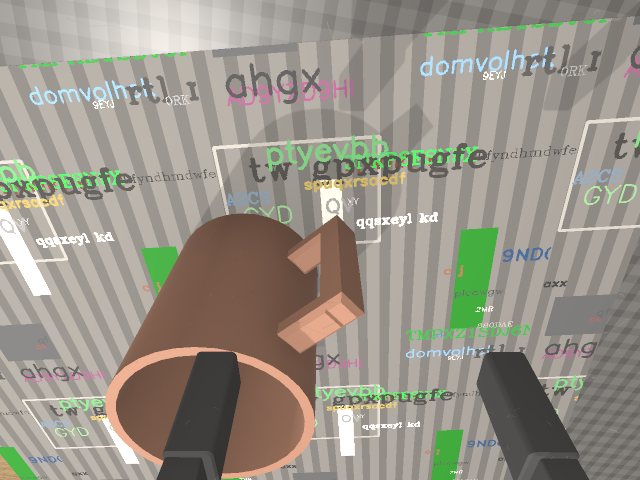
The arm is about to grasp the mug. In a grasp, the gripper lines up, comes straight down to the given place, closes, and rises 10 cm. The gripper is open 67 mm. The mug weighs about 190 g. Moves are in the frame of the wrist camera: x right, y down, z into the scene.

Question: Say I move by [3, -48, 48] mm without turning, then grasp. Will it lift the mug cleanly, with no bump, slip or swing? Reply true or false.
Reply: false

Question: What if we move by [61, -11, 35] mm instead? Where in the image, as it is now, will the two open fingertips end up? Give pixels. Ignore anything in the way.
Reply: [425, 307] and [611, 308]

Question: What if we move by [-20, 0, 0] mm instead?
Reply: [168, 368] and [408, 368]
